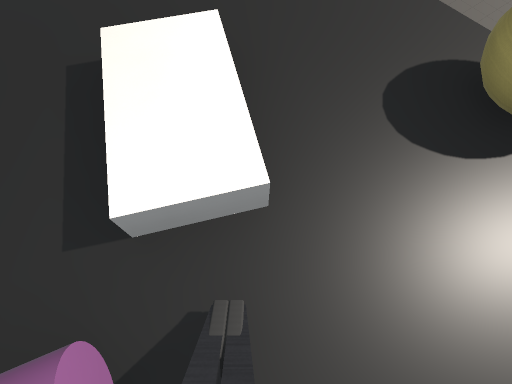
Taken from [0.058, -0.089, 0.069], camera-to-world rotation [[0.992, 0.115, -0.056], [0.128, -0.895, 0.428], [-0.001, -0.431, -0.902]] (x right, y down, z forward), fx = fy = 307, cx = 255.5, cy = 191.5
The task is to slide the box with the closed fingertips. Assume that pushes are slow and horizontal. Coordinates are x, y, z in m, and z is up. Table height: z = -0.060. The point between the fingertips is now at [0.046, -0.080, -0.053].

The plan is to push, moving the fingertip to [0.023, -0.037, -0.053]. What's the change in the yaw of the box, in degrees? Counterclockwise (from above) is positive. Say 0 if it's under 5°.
0

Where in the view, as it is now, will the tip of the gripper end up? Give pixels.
[192, 198]
